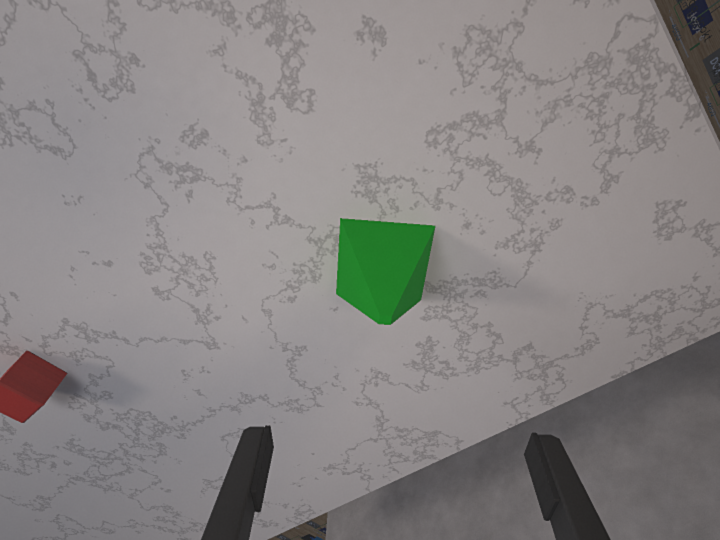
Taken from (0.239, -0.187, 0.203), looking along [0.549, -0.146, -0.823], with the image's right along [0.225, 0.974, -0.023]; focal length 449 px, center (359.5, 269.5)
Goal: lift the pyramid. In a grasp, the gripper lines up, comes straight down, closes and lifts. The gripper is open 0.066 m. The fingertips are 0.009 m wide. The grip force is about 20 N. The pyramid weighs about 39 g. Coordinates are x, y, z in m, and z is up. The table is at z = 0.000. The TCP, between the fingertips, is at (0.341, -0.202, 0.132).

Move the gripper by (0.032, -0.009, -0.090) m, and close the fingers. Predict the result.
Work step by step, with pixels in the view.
Open fingertips: (312, 312) and (453, 315)
Their height above the table: 0.042 m
Way in: clear.
The fingers overlap it by 0.006 m from their tips.
Width at the pads: 0.010 m
Once gripped, the pads press on it about 25° from head-on.
Weight: about 39 g
Center of mass: (383, 276), 0.001 m horizontally from the middle of where it's gripped
The pads can hold that.
Answer: It's held firmly, and lifts cleanly.

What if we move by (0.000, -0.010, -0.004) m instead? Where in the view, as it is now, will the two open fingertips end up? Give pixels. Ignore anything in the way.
(240, 428) and (486, 435)

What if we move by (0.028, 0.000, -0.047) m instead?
(319, 374) and (493, 378)

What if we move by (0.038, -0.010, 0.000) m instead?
(284, 514) and (497, 520)

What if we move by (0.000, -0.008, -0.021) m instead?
(259, 379) and (479, 385)
